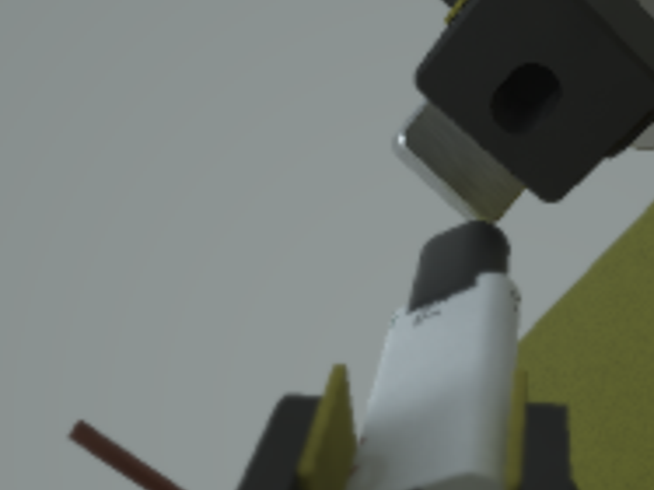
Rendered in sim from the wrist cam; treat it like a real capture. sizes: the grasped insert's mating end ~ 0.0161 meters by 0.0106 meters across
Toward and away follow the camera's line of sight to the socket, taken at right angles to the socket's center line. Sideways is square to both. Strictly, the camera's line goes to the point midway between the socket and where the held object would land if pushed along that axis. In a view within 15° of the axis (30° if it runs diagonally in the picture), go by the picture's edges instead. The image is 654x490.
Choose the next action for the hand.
Swing the grasped insert's tail end 7 deg left and 7 deg to the far side, pivoting on its leading end. Twist it 24 deg counterclockwise, as seen from its tail end. Move the grasped insert 1.3 mm left and 1.8 mm to the far side. Then slide it straight in.

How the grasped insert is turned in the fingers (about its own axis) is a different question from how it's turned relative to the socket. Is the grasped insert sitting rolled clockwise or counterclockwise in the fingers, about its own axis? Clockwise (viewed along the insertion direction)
Counterclockwise
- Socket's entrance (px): [525, 100]
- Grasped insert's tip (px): [465, 252]
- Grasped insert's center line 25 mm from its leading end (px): [451, 332]
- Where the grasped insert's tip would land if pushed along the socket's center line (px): [533, 95]
